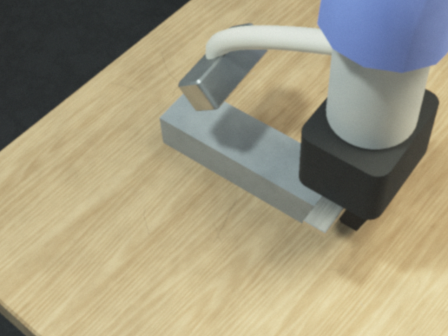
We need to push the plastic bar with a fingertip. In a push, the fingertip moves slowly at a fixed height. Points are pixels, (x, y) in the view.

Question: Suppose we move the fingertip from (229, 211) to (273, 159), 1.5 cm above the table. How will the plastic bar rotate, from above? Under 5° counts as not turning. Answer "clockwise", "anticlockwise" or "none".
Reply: anticlockwise
